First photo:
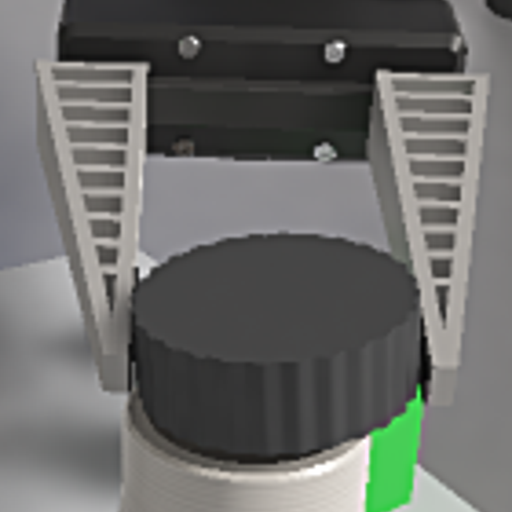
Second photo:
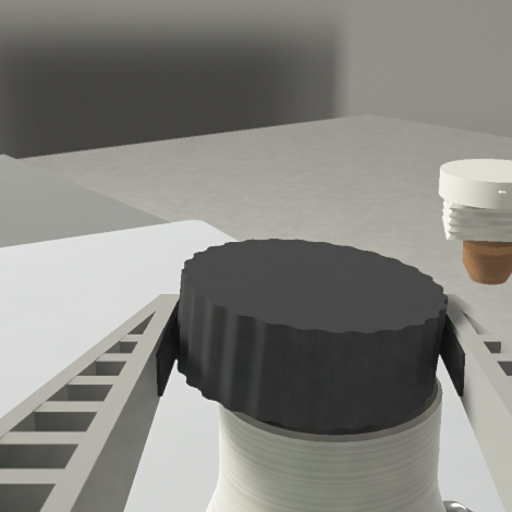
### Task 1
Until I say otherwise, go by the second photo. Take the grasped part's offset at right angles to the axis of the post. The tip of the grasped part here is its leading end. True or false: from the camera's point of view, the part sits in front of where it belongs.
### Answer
True
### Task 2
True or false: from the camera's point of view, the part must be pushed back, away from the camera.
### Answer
True
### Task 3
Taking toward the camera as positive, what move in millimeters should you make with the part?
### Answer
-3.0 mm
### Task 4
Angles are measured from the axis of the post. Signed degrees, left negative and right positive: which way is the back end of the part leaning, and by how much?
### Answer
+5.8°
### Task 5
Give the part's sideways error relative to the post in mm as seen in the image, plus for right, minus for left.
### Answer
-5.1 mm
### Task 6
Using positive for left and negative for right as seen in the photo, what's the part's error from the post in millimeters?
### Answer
+5.1 mm
